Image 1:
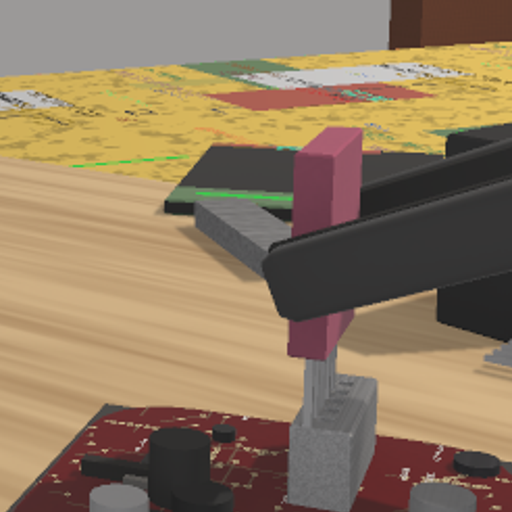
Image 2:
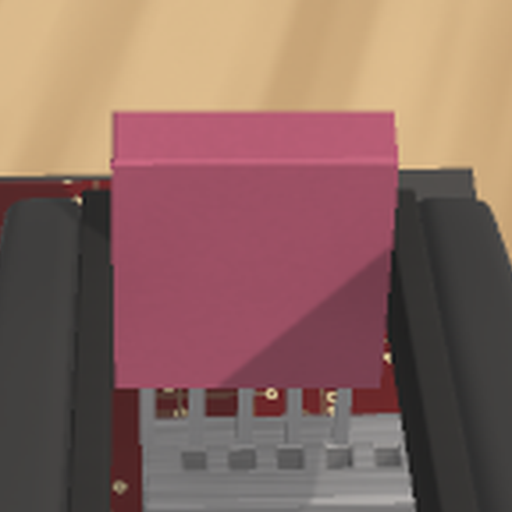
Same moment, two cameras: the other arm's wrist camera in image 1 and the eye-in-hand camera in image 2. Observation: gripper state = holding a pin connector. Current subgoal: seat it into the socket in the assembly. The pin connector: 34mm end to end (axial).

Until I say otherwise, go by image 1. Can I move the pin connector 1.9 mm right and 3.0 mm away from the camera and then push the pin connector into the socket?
Yes. It's already straight, so go ahead.
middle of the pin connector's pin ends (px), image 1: (319, 406)
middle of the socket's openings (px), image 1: (335, 400)
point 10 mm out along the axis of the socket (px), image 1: (339, 324)
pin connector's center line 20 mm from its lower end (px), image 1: (325, 251)
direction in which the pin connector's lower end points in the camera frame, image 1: [0.02, 0.98, 0.21]
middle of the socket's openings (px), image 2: (290, 456)
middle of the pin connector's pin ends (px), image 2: (244, 439)
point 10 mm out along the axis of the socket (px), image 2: (295, 374)
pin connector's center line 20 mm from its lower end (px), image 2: (249, 267)
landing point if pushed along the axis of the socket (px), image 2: (244, 440)
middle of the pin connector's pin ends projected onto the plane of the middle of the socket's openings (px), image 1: (319, 407)

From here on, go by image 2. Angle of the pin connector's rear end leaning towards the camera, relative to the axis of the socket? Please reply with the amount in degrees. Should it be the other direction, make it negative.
0
